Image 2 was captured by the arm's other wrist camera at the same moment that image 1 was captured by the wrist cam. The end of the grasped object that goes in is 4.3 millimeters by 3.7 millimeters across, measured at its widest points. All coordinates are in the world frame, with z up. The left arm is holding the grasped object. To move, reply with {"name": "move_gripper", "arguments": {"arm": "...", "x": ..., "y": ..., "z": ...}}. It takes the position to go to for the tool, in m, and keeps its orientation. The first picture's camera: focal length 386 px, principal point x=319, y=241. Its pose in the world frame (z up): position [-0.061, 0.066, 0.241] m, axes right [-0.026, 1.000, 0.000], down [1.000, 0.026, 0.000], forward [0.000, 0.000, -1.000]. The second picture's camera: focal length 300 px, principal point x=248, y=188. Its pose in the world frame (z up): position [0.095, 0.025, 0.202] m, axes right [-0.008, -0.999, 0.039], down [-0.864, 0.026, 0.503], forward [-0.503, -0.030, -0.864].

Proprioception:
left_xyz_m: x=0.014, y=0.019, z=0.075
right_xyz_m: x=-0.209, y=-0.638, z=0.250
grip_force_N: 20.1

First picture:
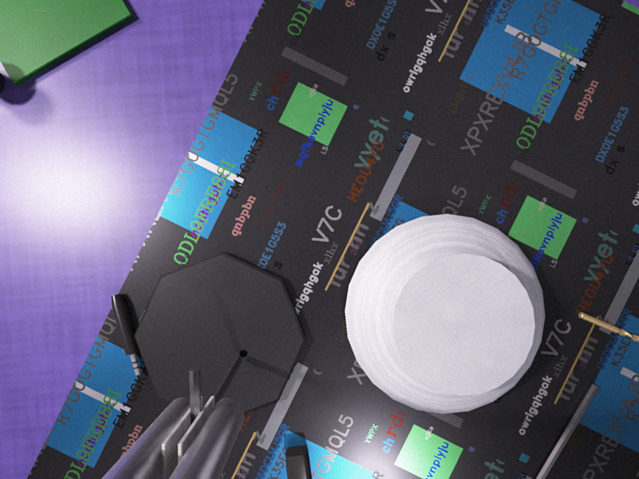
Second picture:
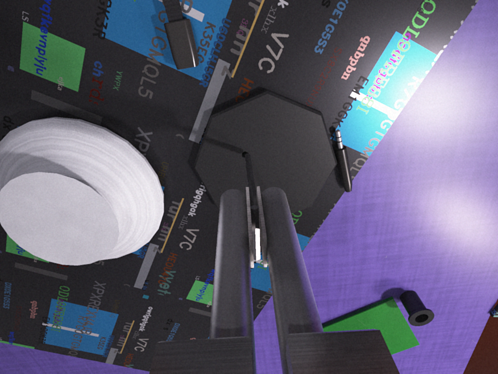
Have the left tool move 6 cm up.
{"name": "move_gripper", "arguments": {"arm": "left", "x": 0.014, "y": 0.019, "z": 0.135}}
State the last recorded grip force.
20.1 N
